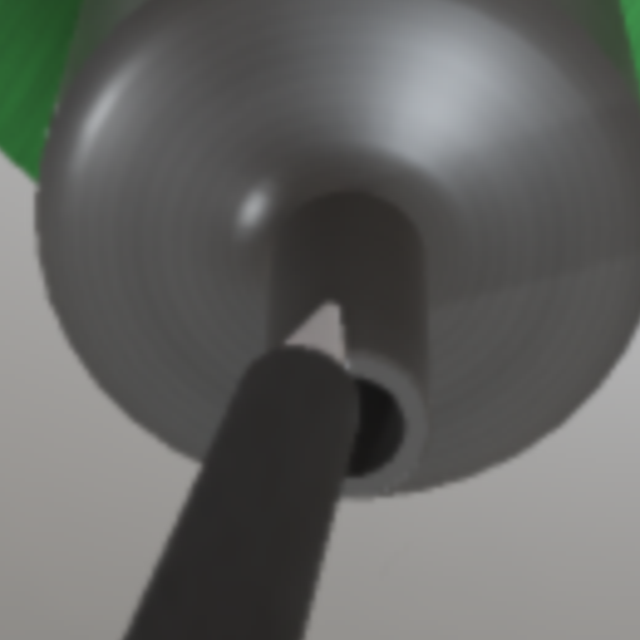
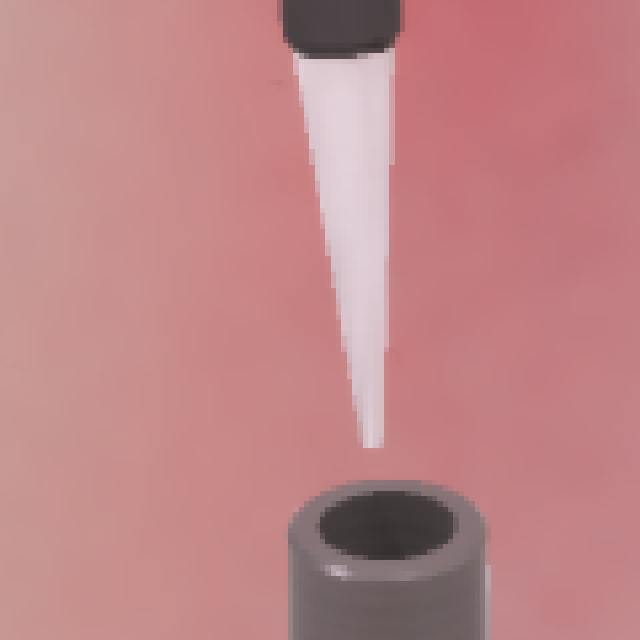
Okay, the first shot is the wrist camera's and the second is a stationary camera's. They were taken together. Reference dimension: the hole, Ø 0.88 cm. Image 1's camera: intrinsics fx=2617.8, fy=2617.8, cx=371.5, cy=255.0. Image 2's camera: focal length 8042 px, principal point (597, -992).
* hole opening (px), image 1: (345, 427)
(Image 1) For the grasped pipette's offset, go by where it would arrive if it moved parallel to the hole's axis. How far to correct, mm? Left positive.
-1 mm
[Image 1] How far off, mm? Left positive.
1 mm
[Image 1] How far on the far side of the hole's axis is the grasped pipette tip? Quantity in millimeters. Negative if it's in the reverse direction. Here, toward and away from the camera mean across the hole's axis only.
-10
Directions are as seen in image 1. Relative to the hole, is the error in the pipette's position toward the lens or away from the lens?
Toward the lens
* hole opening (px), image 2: (387, 525)
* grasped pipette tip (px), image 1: (330, 312)
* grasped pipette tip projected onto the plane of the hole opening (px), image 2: (372, 450)
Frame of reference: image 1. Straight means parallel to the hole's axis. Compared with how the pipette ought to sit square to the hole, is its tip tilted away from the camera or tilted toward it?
Away from the camera
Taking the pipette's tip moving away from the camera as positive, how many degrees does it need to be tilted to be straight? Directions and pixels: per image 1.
-16°
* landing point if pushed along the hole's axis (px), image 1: (330, 310)
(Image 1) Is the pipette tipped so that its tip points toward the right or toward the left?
Its tip points toward the right.
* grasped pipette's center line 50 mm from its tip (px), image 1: (259, 516)
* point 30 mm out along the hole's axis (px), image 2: (381, 97)
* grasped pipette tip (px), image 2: (372, 445)
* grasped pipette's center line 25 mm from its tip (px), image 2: (345, 62)
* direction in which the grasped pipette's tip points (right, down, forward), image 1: [0.06, -0.19, 0.98]
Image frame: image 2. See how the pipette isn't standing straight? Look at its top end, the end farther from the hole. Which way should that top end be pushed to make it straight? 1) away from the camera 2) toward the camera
2
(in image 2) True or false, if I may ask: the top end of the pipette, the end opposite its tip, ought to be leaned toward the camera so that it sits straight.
True
